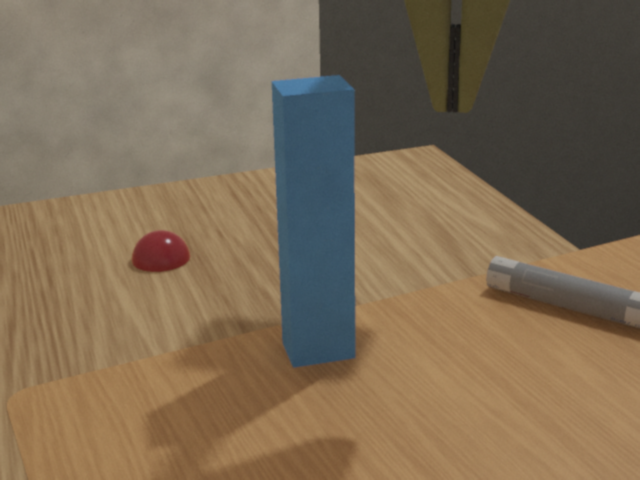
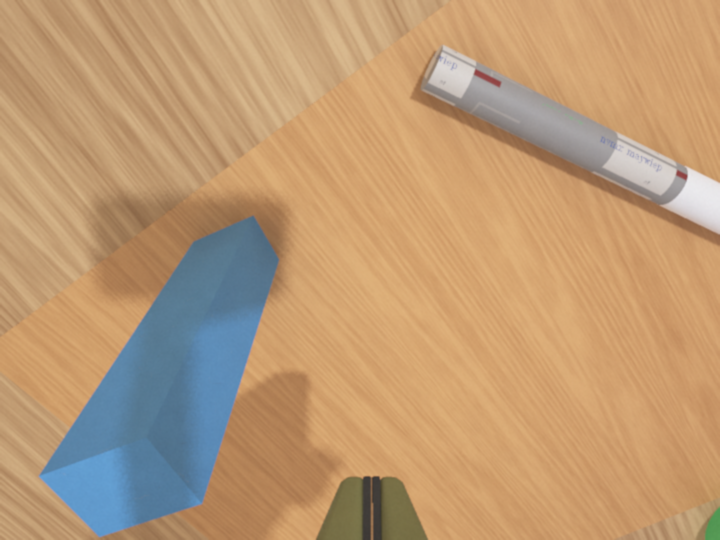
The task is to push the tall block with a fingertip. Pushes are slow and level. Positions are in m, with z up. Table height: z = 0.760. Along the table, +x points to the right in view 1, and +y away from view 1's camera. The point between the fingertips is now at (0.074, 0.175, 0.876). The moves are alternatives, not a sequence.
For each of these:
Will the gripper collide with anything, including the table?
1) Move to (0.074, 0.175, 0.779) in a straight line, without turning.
Yes
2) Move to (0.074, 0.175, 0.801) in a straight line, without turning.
No
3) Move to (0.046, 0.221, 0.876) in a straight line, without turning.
No
